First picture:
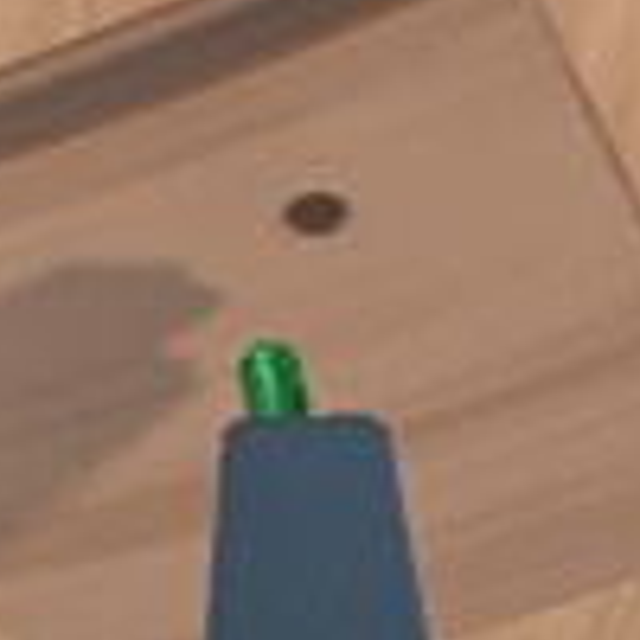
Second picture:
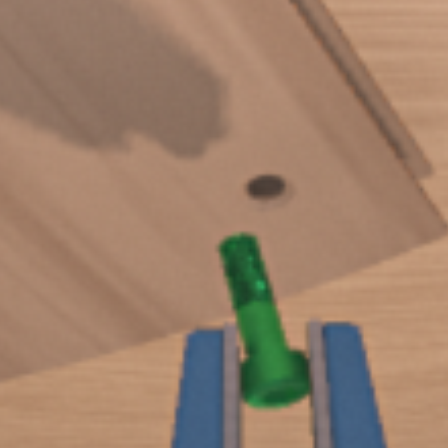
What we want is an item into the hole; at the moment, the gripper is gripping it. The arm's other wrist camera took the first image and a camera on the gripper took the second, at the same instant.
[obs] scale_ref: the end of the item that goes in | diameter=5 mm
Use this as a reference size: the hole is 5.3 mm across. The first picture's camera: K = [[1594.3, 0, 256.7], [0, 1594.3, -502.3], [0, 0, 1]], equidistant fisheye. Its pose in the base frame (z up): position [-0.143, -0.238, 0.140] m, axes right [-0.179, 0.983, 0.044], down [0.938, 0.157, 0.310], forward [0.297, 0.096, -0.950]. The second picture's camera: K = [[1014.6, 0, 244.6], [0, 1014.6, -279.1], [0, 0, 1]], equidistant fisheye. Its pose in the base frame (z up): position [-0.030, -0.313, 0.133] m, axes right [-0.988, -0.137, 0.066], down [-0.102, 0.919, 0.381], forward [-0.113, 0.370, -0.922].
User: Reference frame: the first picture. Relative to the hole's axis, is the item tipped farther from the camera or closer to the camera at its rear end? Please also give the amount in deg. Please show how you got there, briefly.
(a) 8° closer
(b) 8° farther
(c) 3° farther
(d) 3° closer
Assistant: If it were straight, the item would be seen about 49° from end-on
It's seen about 41° from end-on
Its rear end leans 49 - 41 = 8° closer to the camera, so its tip points farther from the camera
=> a

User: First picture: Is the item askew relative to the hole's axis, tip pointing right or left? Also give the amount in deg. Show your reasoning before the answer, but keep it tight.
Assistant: Tip at [268, 362]
10 mm back along its center line: [286, 446]
If it were straight, that would be at [275, 459]
The difference has a component of 12.9 px right
At about 13.77 px/mm, that's 12.9 / 13.77 = 0.9 mm
Its rear end leans asin(0.9 / 10) = 5° that way, so its tip points left
=> 5° left

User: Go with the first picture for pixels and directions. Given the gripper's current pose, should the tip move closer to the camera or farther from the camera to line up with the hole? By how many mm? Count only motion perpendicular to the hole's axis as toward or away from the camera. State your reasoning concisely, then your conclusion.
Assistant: The first picture: tip at [268, 362], hole at [316, 222]
The second picture: tip at [237, 243], hole at [266, 192]
Let g be the gap along the axis, d the offset away from the first picture's camera, and s the offset to the right in the first picture
s ≈ -4.8 mm
In the first picture it looks 10.9 mm out along the axis: 0.7 g + 0.72 d + 0.02 s = 10.9
In the second picture it looks -4.0 mm across the axis (right is positive): -1.0 d + 0.03 s = -4.0
Solving: g = 11.7 mm, d = 3.9 mm
=> 3.9 mm closer

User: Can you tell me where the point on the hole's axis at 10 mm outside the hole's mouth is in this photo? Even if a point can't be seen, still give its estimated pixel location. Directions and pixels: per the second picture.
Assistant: [272, 251]

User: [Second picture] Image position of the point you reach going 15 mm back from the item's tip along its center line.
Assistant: [266, 348]

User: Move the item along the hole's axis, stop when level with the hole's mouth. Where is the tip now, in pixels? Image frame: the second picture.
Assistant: [232, 172]

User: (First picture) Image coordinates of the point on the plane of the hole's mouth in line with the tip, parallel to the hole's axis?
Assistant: [261, 259]
